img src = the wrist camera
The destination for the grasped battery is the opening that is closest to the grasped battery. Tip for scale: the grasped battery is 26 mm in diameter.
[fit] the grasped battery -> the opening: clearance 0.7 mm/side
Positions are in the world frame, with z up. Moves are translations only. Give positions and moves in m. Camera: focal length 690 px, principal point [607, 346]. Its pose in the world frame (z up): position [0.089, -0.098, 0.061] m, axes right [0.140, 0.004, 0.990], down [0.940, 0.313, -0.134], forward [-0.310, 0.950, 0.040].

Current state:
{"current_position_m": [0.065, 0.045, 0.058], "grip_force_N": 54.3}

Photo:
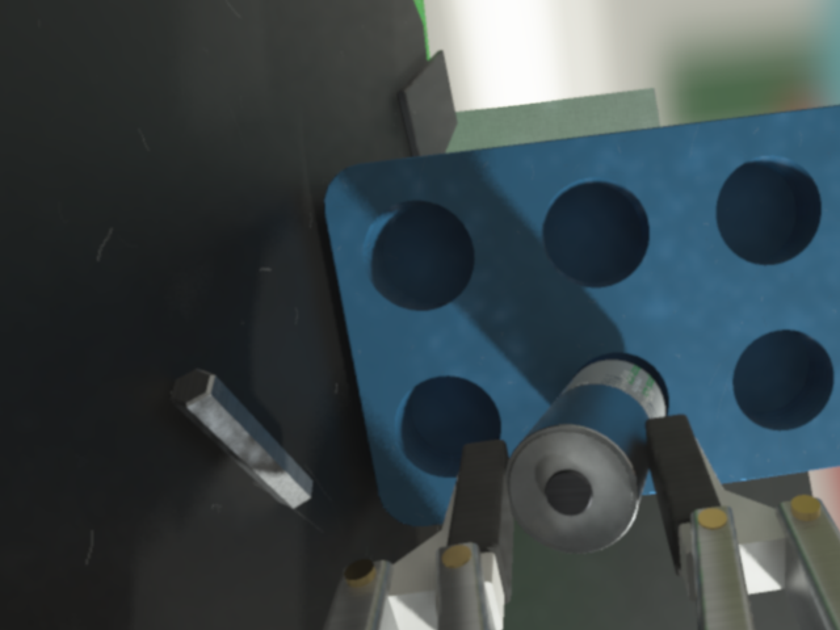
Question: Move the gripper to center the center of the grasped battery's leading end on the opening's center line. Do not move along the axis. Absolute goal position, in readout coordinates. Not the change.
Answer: [0.065, 0.045, 0.059]
